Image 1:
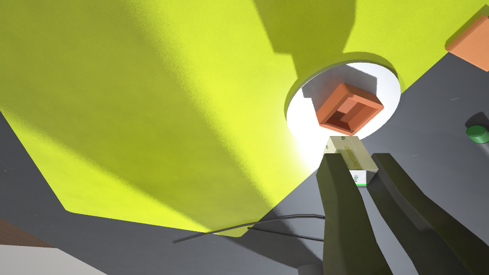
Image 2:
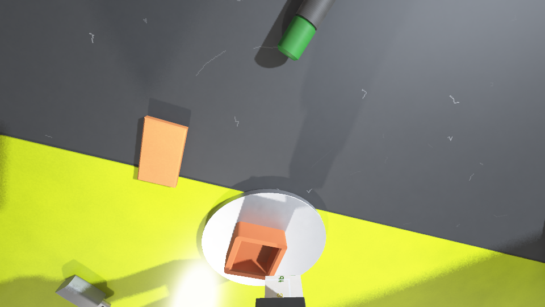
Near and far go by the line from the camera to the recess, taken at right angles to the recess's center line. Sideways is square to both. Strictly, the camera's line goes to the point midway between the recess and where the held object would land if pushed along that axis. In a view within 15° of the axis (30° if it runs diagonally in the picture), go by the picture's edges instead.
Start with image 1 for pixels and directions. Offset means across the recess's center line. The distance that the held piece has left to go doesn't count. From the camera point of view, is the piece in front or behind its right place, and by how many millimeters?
Behind, 7.5 mm
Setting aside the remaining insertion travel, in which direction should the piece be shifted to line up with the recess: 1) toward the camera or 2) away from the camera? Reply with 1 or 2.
1
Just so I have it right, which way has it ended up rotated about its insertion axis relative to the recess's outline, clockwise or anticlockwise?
Anticlockwise
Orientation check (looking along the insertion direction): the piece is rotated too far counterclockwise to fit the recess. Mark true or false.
True
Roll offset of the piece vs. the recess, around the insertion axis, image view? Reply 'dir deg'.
ccw 20.7
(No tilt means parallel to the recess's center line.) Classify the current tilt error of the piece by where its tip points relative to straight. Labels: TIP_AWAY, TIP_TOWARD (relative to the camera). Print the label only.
TIP_AWAY
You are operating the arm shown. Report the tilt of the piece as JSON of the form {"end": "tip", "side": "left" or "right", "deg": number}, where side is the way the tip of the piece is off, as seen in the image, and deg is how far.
{"end": "tip", "side": "left", "deg": 3.9}
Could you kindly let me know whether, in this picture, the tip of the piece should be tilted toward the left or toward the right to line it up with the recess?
The tip should be tilted toward the right.
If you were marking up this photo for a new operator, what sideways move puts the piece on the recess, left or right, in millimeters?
Right, 12.2 mm
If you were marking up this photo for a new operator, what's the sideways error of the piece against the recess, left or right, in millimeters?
Left, 12.2 mm
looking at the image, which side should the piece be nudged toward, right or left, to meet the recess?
right
